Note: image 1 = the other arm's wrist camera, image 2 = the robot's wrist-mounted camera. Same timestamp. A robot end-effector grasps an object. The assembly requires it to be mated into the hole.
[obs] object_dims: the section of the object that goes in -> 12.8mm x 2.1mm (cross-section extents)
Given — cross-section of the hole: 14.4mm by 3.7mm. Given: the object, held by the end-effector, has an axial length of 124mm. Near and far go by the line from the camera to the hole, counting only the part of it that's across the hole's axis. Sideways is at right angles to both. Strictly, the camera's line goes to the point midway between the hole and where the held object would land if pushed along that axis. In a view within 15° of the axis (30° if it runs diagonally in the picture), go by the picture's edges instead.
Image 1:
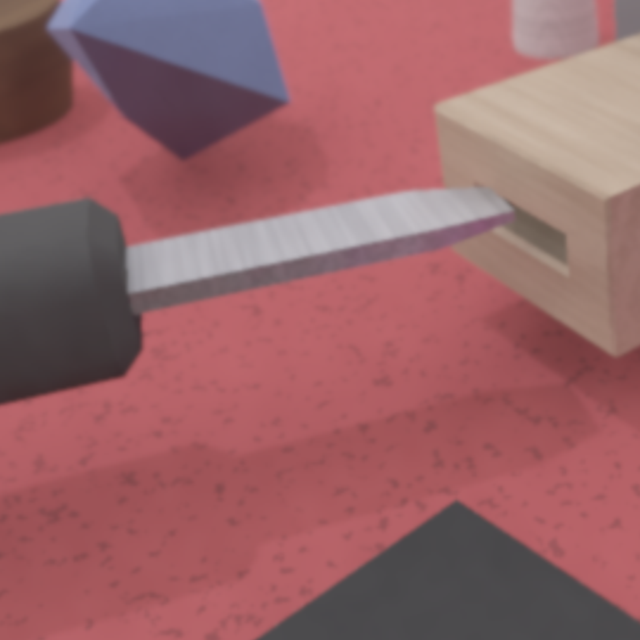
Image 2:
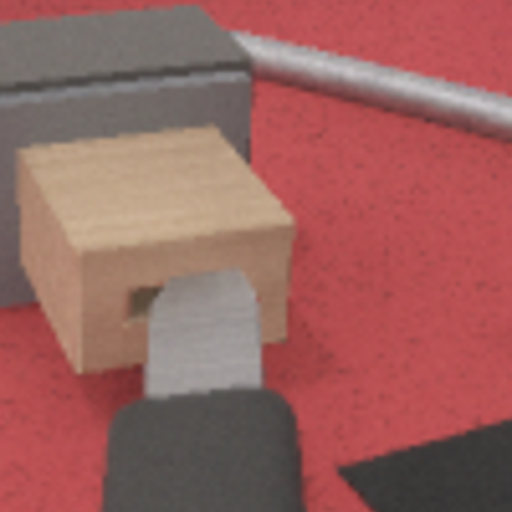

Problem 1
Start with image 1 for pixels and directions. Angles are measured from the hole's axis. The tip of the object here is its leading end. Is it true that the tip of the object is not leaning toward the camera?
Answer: No

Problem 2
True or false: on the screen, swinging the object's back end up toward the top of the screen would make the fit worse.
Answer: True

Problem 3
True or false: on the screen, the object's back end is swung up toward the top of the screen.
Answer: True

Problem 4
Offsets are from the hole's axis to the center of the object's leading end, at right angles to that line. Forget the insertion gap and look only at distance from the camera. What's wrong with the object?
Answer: Too close to the camera.

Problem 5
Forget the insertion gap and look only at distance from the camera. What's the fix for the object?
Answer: Move it away from the camera.

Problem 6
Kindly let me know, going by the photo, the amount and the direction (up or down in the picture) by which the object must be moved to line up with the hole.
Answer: Down, 3.0 mm
